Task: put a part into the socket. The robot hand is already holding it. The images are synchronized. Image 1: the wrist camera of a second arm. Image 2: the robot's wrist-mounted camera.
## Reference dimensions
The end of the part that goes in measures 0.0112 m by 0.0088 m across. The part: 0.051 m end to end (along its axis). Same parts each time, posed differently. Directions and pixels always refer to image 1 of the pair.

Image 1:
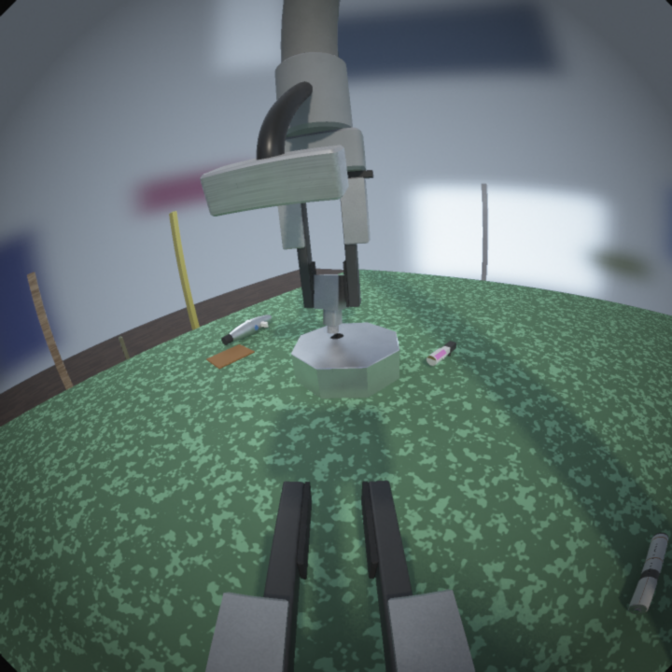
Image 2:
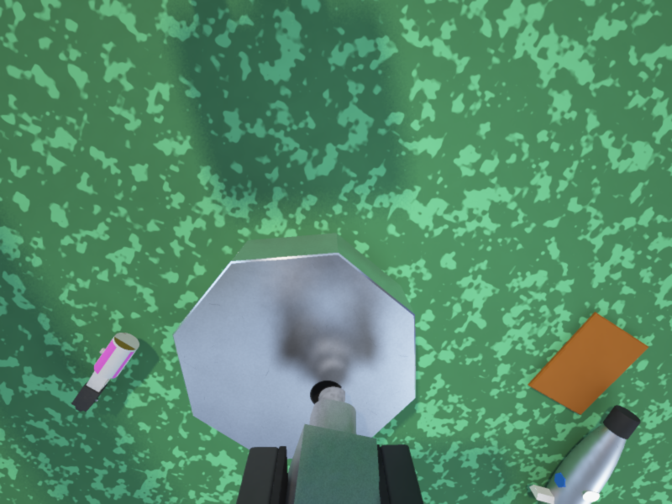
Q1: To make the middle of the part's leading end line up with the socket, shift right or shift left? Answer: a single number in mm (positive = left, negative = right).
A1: -3.3

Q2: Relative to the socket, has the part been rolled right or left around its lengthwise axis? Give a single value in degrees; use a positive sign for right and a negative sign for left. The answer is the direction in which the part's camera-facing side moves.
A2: +3

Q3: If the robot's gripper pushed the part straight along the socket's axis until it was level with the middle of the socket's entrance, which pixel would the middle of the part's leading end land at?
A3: (333, 337)

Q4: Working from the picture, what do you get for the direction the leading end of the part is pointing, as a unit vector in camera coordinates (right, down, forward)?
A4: [-0.01, 0.97, 0.23]

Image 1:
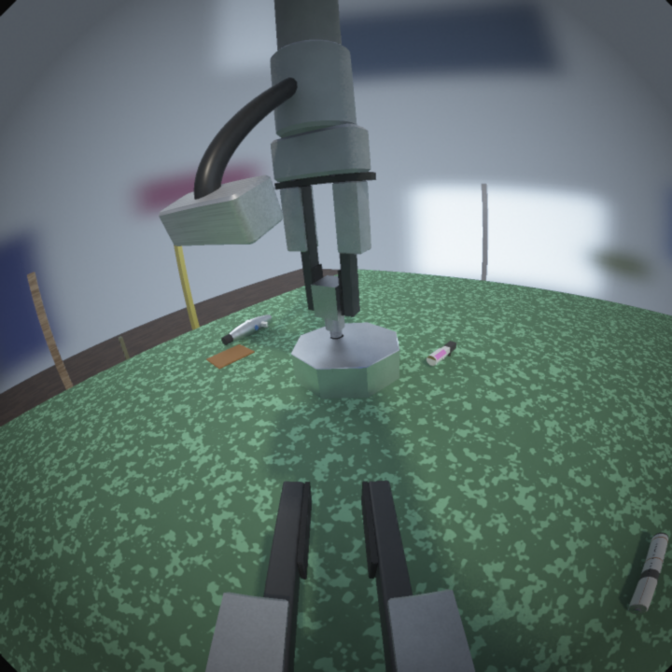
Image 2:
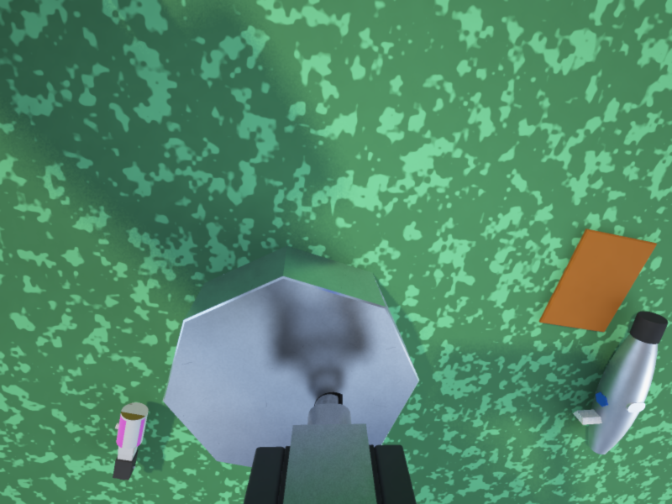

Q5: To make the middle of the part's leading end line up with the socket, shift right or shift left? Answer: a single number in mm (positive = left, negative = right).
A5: -0.3

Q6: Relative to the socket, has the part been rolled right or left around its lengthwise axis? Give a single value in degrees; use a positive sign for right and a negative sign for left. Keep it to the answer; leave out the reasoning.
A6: -2

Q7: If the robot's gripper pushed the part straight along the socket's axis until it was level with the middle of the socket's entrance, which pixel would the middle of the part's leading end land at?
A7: (336, 337)

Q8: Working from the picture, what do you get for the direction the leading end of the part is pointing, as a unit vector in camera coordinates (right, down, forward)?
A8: [0.08, 0.87, 0.49]

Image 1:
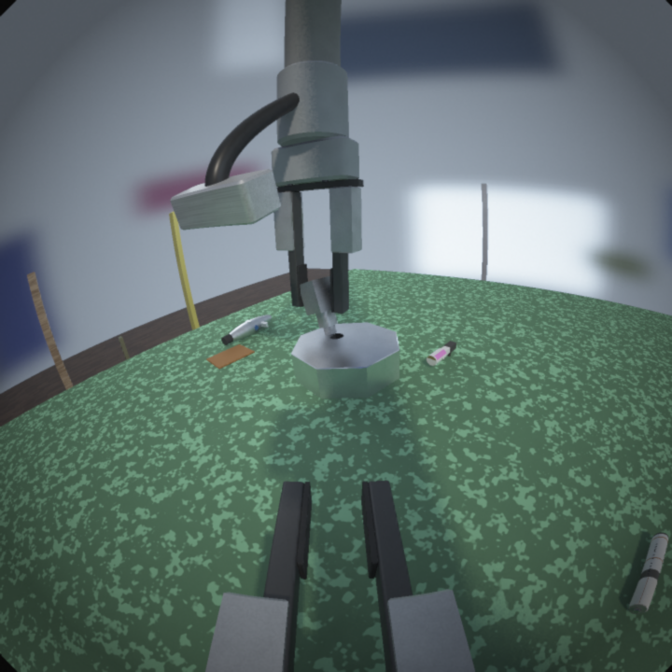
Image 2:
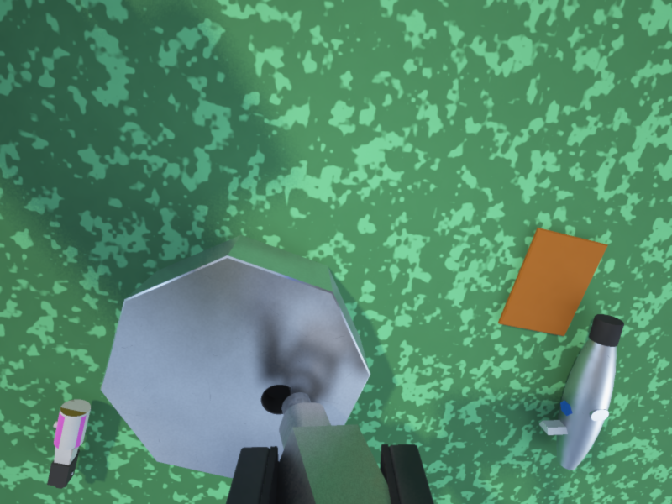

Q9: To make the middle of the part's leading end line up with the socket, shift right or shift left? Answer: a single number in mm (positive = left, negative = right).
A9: -4.8

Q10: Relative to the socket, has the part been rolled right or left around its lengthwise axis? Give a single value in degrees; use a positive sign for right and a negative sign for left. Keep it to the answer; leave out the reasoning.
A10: -19

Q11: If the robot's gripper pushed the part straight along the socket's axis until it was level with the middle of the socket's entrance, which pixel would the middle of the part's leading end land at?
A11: (331, 334)

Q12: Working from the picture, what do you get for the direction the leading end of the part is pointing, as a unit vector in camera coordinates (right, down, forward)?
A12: [0.27, 0.95, 0.16]
